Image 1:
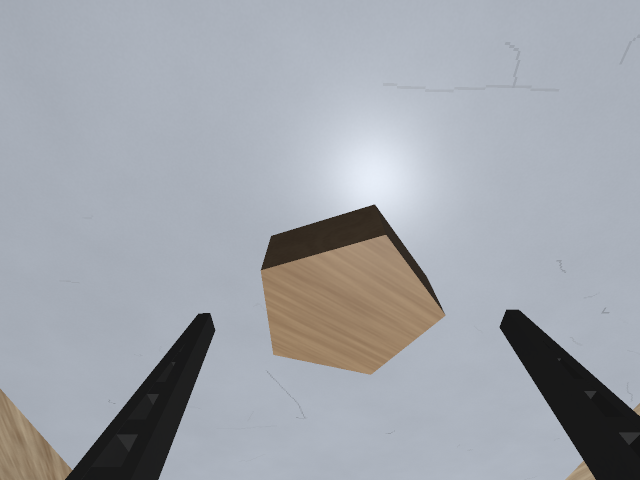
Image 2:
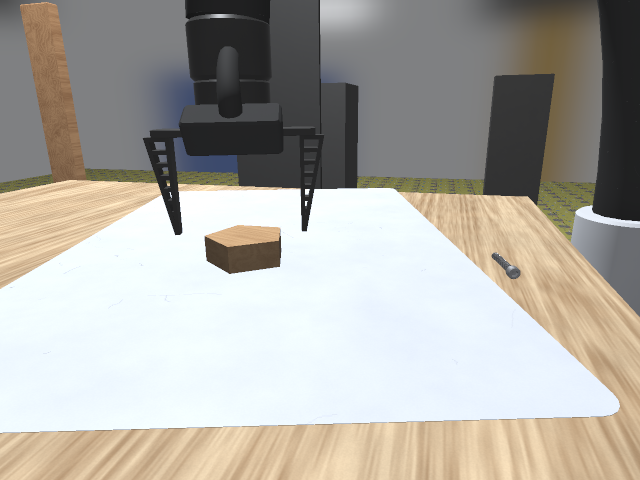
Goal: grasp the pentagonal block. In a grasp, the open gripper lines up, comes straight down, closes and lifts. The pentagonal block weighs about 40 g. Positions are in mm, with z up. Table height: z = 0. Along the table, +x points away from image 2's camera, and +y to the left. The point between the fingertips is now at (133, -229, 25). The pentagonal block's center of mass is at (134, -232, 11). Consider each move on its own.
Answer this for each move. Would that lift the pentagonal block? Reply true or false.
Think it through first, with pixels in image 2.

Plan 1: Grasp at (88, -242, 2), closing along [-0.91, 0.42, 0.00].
Open fingertips: (207, 302) and (283, 256)
Their height above the table: 2 mm
Way in: a finger hits the pentagonal block at (277, 234).
Answer: false

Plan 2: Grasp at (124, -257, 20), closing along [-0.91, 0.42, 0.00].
Open fingertips: (239, 259) and (302, 225)
Their height above the table: 20 mm
Way in: clear.
The fingers overlap it by 3 mm from their tips.
They meet a corner or a slope.
That's too steep for friction to hold.
Answer: false

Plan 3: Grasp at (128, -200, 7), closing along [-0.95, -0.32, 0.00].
Open fingertips: (203, 238) and (214, 275)
Their height above the table: 7 mm
Way in: clear.
The fingers overlap it by 16 mm from their tips.
They only catch its edge, so the first finger pushes it aside.
Answer: false

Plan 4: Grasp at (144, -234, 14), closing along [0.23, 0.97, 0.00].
Open fingertips: (198, 237) and (306, 243)
Their height above the table: 14 mm
Way in: clear.
The fingers overlap it by 8 mm from their tips.
Width at the pads: 55 mm
Once gripped, the pads press on it about 20° from head-on.
Weight: about 40 g
Center of mass: (246, 247), 11 mm horizontally from the middle of where it's gripped
The pads can hold that.
Answer: true

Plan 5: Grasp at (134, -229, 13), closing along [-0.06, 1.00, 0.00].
Open fingertips: (182, 246) and (301, 242)
Their height above the table: 13 mm
Way in: clear.
The fingers overlap it by 9 mm from their tips.
Width at the pads: 63 mm
Once gripped, the pads press on it head-on.
Weight: about 40 g
Center of mass: (246, 247), 3 mm horizontally from the middle of where it's gripped
The pads can hold that.
Answer: true

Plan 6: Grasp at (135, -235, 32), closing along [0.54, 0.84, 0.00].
Open fingertips: (206, 216) and (297, 231)
Their height above the table: 32 mm
Way in: clear.
Between the pads: nothing. They close 10 mm short of it.
Answer: false

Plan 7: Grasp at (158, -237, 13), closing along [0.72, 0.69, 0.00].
Open fingertips: (226, 226) and (291, 248)
Their height above the table: 13 mm
Way in: clear.
The fingers overlap it by 9 mm from their tips.
They meet a corner or a slope.
That's too steep for friction to hold.
Answer: false

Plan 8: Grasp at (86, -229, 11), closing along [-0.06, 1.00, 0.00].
Open fingertips: (164, 269) and (300, 264)
Their height above the table: 11 mm
Way in: clear.
Between the pads: nothing. They close 10 mm to the side of it.
Answer: false
